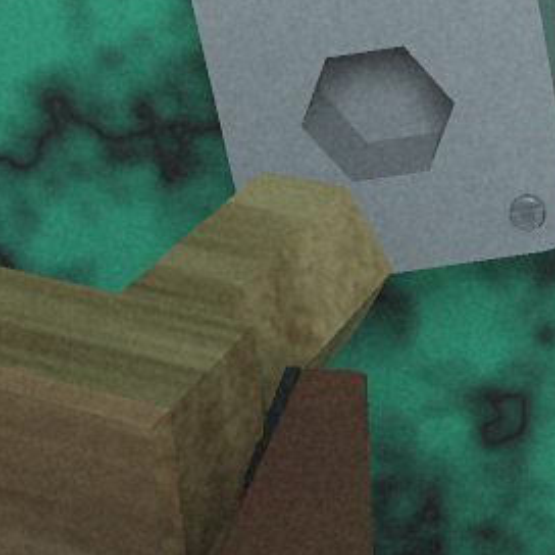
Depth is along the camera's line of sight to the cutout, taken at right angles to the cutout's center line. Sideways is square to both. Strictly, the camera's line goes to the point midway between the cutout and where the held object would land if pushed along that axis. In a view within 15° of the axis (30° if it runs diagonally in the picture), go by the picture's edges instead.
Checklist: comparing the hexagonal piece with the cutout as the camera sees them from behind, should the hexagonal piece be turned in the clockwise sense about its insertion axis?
No
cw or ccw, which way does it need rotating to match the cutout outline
ccw
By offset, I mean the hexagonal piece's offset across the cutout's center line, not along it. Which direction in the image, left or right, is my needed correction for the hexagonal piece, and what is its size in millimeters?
Right, 1 mm
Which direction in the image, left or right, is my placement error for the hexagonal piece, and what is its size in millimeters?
Left, 1 mm
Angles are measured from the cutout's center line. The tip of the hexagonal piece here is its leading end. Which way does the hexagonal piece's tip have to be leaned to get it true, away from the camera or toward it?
Away
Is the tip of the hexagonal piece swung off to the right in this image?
Yes.
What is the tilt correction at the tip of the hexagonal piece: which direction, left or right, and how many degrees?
Left, 17.2°
